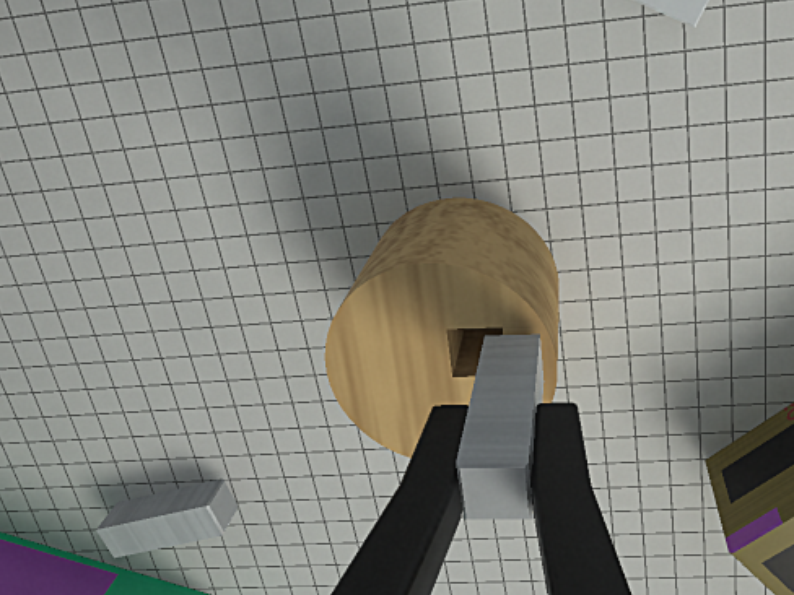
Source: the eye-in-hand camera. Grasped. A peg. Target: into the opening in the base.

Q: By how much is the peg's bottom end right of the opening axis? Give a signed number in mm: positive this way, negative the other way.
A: 8.9

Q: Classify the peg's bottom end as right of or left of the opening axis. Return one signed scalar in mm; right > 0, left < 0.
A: 8.9

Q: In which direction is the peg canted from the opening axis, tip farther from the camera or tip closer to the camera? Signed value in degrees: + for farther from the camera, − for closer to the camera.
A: 0

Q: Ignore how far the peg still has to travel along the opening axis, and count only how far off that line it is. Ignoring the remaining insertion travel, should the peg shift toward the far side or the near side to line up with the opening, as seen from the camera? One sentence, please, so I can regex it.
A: It should shift toward the far side.

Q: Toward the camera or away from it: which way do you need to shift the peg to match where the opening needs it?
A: Away

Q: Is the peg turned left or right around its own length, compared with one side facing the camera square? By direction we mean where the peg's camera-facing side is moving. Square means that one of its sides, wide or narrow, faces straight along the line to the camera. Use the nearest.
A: left

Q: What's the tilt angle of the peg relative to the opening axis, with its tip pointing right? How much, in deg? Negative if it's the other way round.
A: 1
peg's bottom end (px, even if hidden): (514,357)
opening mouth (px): (476,352)
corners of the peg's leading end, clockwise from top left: (488,336), (537,335), (540,377), (492,378)
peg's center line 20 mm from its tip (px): (507,410)
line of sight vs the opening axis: 33°
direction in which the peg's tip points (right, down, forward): [0.10, -0.36, 0.93]
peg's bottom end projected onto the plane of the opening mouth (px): (515,354)
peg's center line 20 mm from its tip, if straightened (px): (508,410)
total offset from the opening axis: 9.1 mm
